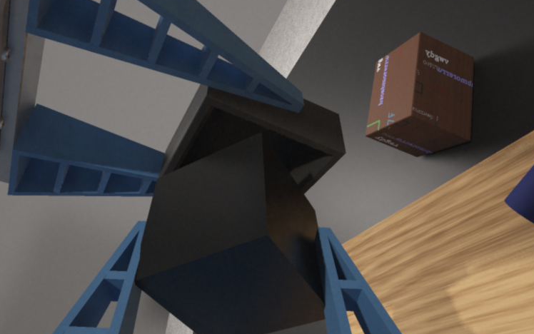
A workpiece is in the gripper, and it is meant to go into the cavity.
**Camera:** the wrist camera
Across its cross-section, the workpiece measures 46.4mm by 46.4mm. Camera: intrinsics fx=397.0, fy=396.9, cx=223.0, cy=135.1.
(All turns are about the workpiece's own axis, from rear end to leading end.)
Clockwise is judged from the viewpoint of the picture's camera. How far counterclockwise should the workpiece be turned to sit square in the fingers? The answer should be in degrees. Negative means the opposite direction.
-31.7
